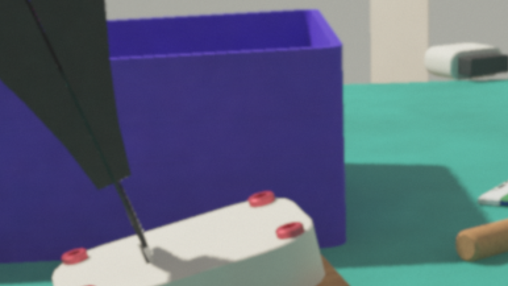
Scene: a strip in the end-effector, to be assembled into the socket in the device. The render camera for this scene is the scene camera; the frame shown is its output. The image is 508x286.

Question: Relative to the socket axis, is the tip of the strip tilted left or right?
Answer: Right
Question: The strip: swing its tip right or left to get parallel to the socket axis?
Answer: Left
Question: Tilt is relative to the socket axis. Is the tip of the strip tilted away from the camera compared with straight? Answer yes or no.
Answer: yes
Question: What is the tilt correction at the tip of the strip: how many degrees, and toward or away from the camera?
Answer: 21° toward the camera
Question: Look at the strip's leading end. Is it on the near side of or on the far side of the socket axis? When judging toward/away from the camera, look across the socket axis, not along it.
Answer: Near side
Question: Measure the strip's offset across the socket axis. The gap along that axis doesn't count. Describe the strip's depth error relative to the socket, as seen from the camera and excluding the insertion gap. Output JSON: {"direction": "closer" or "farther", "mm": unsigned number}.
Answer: {"direction": "closer", "mm": 2.3}
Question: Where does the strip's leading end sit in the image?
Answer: x=144, y=241
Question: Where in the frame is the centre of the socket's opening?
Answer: x=146, y=252
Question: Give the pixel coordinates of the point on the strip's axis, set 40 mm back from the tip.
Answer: x=65, y=75
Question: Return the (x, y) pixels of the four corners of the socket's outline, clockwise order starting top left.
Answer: x=138, y=244, x=145, y=241, x=154, y=261, x=146, y=263
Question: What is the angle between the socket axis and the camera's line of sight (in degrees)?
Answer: 75°
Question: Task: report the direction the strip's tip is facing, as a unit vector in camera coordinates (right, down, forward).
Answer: [0.32, 0.68, 0.66]
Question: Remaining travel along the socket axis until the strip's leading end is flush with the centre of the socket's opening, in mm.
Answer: 3.0 mm
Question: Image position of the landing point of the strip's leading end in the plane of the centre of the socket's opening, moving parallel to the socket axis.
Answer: x=148, y=255
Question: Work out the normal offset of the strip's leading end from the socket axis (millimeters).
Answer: 2.3 mm
